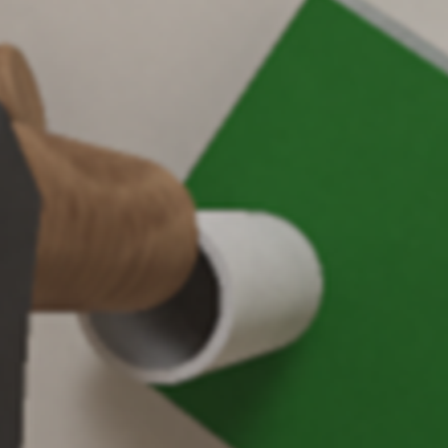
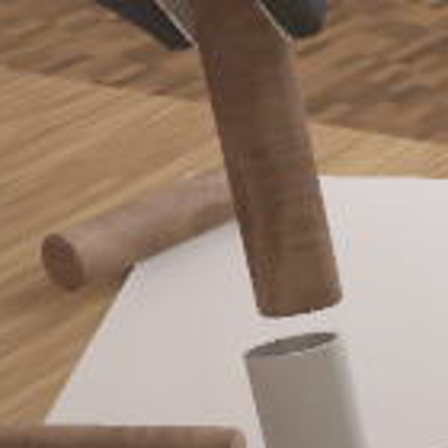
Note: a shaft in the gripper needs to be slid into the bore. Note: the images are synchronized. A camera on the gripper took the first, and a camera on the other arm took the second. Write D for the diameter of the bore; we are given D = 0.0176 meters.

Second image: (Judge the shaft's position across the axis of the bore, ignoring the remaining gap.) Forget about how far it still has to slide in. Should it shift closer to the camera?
Yes

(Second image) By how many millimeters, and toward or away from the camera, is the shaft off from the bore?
6.6 mm away from the camera.

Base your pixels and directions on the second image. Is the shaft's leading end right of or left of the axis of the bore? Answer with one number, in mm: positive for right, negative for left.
3.2

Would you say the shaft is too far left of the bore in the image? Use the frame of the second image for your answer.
No

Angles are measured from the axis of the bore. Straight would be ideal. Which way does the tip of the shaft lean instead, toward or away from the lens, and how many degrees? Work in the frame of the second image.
Toward the lens, 2°

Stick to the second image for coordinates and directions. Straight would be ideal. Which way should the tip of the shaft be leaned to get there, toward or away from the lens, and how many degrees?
Away from the lens, 2°
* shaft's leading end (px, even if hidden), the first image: (130, 233)
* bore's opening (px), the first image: (151, 296)
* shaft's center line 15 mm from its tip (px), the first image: (69, 226)
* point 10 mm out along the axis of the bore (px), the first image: (115, 301)
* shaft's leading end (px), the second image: (301, 309)
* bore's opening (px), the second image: (293, 344)
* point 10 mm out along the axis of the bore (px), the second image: (281, 294)
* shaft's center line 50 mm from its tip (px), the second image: (245, 48)
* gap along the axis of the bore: 5.3 mm
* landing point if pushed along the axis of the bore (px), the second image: (307, 335)
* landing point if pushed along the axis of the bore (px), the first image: (148, 233)
